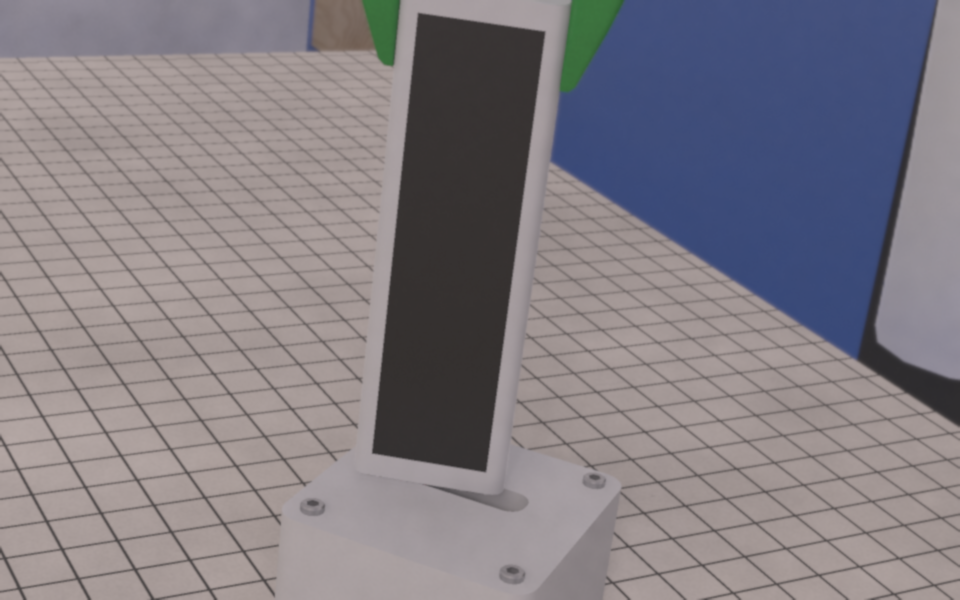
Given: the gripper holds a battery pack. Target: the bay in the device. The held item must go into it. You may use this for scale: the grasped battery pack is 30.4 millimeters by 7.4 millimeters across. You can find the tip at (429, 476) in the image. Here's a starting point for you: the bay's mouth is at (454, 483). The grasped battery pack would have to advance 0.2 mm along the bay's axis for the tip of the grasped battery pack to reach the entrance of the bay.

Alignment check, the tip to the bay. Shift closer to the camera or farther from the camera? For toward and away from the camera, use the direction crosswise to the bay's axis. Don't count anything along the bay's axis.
Closer

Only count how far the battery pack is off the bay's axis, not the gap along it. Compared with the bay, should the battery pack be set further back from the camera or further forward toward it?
Further forward

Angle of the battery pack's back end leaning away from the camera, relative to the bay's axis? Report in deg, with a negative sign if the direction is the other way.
-0.4

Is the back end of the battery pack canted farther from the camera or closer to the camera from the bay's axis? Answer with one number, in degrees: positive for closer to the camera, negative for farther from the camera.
+0.4

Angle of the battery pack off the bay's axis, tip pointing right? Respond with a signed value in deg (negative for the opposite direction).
0.0

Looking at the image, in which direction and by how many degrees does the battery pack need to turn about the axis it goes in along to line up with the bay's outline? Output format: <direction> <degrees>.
clockwise 16.8

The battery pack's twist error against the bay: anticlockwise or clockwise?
The twist error is anticlockwise.

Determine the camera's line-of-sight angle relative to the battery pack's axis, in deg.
61.1 degrees

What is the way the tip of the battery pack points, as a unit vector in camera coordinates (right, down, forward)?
[-0.12, 0.91, 0.39]

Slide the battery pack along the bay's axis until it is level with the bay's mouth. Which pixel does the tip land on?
(429, 477)

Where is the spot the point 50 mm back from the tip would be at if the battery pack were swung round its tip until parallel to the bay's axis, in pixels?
(456, 244)

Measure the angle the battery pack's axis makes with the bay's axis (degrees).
0.4 degrees
